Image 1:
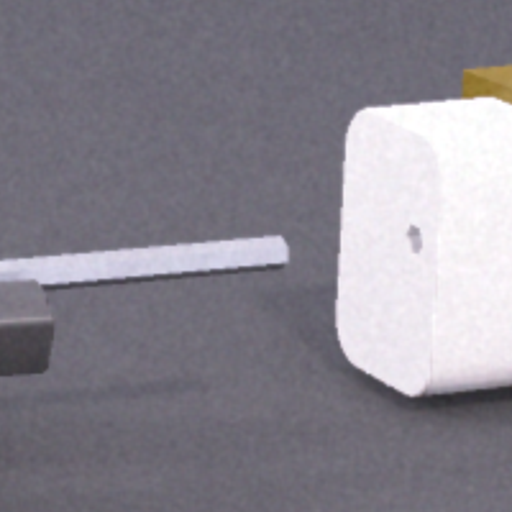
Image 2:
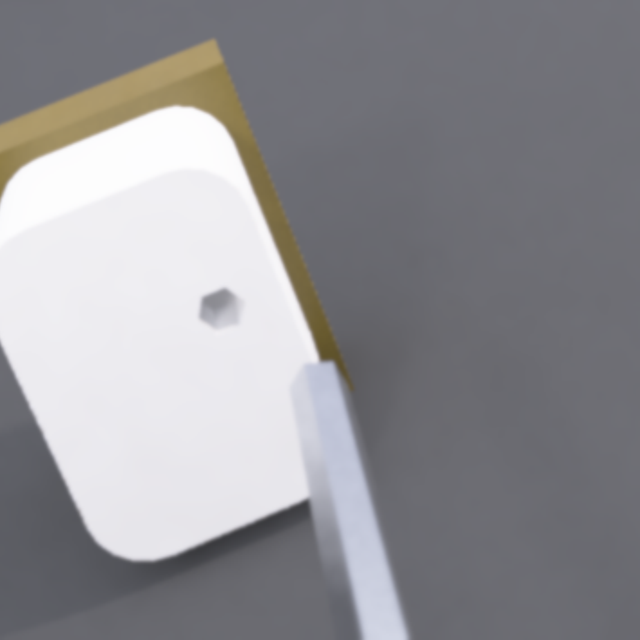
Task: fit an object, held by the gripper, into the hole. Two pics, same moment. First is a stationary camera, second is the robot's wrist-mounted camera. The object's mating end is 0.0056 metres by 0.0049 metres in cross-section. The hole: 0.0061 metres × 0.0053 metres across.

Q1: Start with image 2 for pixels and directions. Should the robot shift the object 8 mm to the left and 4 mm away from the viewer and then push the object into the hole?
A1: No. Tilt the object's rear end 2.5° to the right, pivoting on its tip. Roll it 20.5° anticlockwise, as seen from its rear end. Then make that move, and push it straight in.
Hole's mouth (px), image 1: (413, 241)
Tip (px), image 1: (282, 252)
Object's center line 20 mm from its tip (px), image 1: (172, 262)
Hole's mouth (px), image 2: (221, 310)
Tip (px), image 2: (317, 384)
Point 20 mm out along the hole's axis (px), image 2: (237, 394)
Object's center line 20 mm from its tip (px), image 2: (347, 512)
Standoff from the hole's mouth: 30 mm
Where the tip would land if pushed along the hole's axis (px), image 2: (277, 261)
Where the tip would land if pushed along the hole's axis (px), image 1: (440, 236)
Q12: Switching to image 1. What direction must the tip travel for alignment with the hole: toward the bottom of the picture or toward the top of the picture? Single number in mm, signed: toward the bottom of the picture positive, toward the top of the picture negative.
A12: 0
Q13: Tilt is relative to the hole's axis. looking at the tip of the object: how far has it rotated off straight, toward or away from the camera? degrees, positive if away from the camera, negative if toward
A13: -2.5°
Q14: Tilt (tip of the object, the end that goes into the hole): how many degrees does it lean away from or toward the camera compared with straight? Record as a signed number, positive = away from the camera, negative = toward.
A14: -2.5°
